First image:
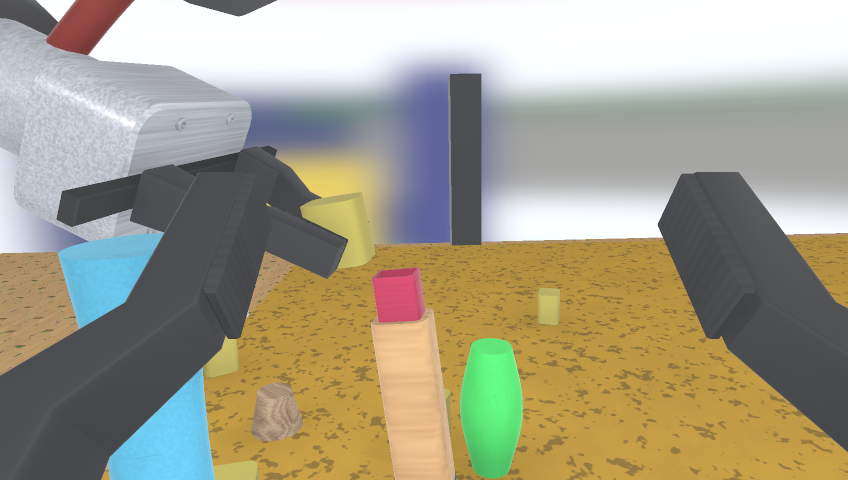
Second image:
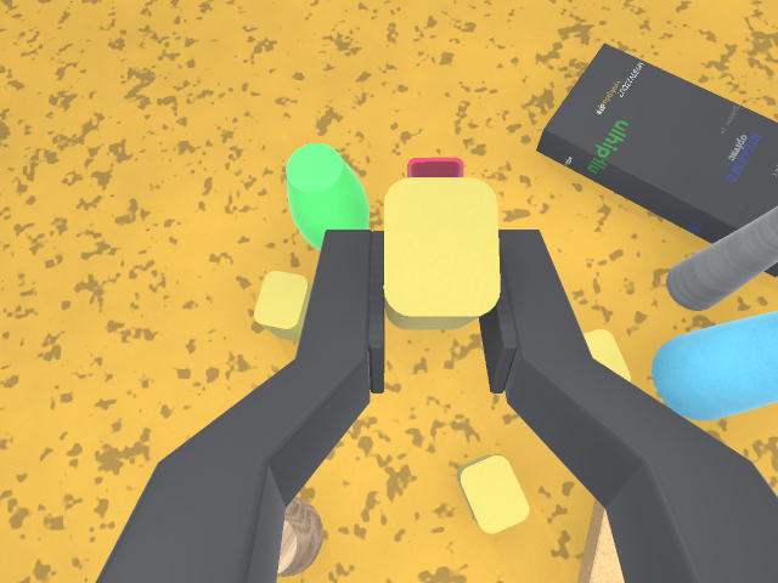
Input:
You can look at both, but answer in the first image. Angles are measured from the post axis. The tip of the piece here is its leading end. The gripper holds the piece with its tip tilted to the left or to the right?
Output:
The tip is tilted to the right.

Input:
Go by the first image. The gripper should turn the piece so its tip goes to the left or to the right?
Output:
So the tip goes to the left.

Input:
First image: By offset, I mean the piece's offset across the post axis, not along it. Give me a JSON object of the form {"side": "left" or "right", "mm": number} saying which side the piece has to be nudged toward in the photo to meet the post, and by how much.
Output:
{"side": "right", "mm": 19.1}

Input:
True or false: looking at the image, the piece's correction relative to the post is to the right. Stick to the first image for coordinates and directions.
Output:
True

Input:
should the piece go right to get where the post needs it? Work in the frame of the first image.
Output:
yes

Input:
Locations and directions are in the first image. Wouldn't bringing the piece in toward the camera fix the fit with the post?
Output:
Yes

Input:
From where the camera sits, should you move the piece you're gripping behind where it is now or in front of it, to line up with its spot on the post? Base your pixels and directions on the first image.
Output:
In front

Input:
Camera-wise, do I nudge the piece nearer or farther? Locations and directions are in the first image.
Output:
nearer

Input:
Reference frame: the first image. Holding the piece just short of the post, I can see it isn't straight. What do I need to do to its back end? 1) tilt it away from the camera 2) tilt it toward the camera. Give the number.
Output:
1

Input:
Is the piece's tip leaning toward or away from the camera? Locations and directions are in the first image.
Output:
It's leaning away from the camera.
